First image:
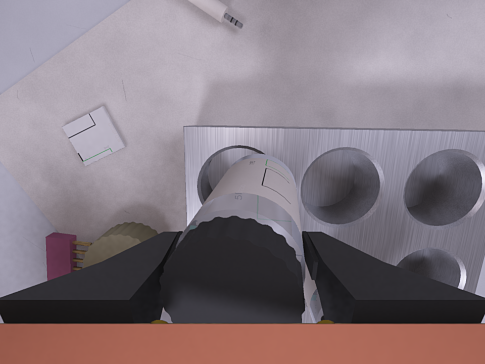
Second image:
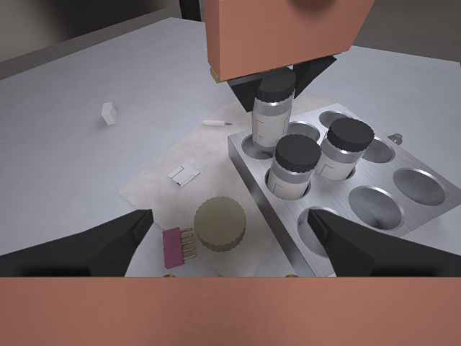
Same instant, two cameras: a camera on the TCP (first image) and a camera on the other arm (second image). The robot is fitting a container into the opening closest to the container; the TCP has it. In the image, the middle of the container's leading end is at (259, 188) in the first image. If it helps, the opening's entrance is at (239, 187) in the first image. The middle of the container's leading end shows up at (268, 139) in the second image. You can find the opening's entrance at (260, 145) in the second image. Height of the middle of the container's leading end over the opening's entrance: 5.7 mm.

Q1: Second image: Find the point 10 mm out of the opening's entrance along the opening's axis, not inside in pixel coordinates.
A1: (261, 139)
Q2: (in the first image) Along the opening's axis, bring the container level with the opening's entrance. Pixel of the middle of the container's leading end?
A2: (258, 186)
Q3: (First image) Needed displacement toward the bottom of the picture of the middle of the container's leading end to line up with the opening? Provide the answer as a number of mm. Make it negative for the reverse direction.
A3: +1
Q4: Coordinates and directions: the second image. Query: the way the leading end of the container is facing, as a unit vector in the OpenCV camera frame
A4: [0.13, 0.49, 0.86]
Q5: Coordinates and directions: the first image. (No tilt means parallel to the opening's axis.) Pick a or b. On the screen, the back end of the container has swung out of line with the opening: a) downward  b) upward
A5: a
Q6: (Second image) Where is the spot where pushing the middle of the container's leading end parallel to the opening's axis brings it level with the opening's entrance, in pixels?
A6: (268, 142)
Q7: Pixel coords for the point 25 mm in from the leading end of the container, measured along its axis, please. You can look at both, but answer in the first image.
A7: (254, 204)
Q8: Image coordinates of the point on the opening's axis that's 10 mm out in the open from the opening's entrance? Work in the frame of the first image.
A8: (238, 191)
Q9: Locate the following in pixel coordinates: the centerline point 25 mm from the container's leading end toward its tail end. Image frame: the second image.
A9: (269, 126)
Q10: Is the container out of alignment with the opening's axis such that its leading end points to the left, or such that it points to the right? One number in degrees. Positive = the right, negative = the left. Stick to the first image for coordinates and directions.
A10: +9
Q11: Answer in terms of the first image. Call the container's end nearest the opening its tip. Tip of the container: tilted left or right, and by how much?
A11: Right by 9°
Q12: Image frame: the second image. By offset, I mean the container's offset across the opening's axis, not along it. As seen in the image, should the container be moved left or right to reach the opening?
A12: Left
